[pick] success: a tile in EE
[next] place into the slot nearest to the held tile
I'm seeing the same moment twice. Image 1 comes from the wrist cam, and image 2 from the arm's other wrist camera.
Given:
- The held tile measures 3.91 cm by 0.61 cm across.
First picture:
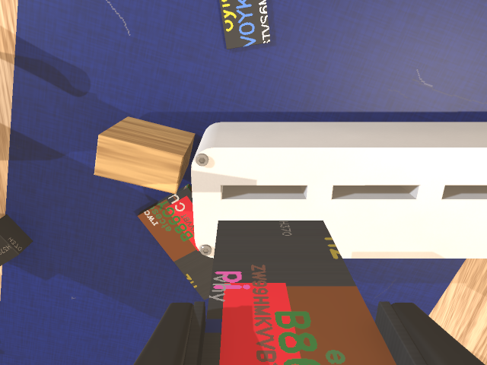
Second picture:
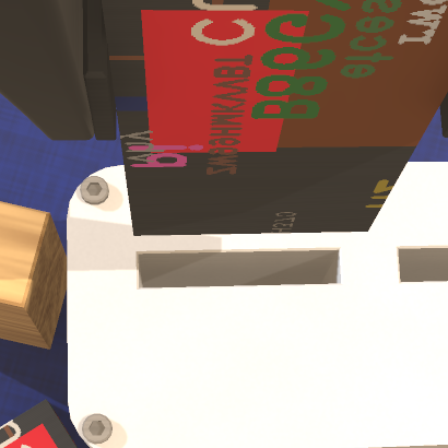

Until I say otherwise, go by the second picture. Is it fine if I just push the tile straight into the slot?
Yes. It's lined up and straight, so guide it straight in.
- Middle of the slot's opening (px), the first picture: [264, 192]
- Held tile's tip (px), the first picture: [270, 227]
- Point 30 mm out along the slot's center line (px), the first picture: [269, 223]
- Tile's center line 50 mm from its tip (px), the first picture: [288, 327]
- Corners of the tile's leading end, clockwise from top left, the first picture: [218, 220], [323, 220], [321, 234], [218, 234]
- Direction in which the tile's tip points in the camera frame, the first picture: [0.00, -0.36, 0.93]
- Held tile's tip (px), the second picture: [251, 216]
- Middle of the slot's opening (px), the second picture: [240, 268]
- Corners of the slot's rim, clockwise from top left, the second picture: [138, 253], [339, 249], [341, 283], [138, 287]
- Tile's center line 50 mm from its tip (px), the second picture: [278, 88]
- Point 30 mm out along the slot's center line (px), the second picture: [250, 223]
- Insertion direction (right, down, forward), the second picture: [-0.10, 0.21, 0.97]
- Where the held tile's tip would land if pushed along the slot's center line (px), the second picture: [239, 268]
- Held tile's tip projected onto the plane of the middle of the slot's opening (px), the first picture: [264, 192]
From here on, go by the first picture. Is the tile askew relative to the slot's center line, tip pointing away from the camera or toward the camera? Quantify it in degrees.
Away, 0.6°
